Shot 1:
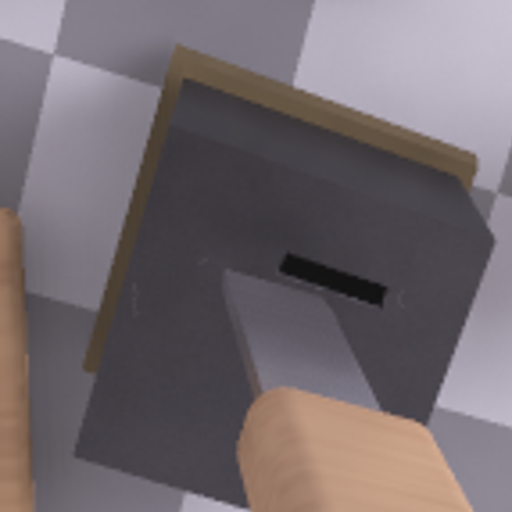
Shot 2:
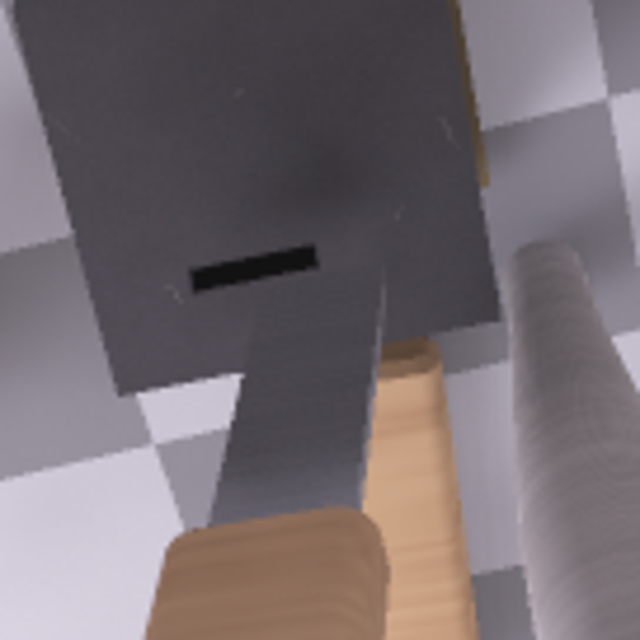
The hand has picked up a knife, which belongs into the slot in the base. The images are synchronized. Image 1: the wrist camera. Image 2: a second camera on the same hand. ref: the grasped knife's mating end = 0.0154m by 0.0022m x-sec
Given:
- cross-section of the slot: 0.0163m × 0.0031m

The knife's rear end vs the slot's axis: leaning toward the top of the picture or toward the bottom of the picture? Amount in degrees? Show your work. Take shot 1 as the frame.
Tip at (271, 286)
50 mm back along its center line: (315, 395)
If it were straight, that would be at (274, 384)
The difference has a component of 12.8 px toward the bottom of the picture
At about 8.09 px/mm, that's 12.8 / 8.09 = 1.6 mm
Its rear end leans asin(1.6 / 50) = 2° that way, so its tip points toward the top of the picture
=> down, 2°
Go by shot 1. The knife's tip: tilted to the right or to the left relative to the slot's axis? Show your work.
Tip at (271, 286)
50 mm back along its center line: (315, 395)
If it were straight, that would be at (274, 384)
The difference has a component of 39.8 px to the right
At about 8.37 px/mm, that's 39.8 / 8.37 = 4.8 mm
Its rear end leans asin(4.8 / 50) = 6° that way, so its tip points to the left
=> left
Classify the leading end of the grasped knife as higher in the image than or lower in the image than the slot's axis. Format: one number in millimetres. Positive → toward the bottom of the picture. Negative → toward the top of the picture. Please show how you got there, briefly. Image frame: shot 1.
Tip at (271, 286), slot at (333, 281)
Gap along the axis ≈ 10.5 mm
Pushed straight in, it lands at (271, 269)
Its miss has a component of 12.7 px toward the top of the picture
Scale that way ≈ 6.58 px/mm
Offset = 12.7 / 6.58 = 1.9 mm
=> -1.9
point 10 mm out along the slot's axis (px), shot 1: (336, 296)
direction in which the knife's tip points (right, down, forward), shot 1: [-0.19, -0.45, 0.87]
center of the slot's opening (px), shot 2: (253, 269)
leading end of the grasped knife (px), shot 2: (326, 276)
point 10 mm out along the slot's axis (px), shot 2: (253, 300)
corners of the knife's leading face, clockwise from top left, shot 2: (268, 283), (384, 260), (385, 269), (270, 290)
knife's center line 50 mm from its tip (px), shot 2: (292, 470)
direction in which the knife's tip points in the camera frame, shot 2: [0.15, -0.54, 0.83]
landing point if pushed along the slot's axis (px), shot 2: (324, 244)
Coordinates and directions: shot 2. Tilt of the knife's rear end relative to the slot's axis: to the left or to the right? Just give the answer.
left
